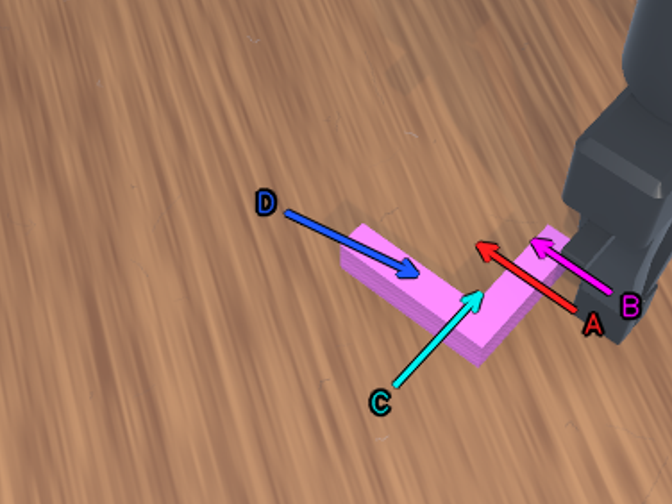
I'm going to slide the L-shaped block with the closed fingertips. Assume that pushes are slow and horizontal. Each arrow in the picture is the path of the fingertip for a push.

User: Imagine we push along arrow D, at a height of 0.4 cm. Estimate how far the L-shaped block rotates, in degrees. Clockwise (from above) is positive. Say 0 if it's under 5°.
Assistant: 0
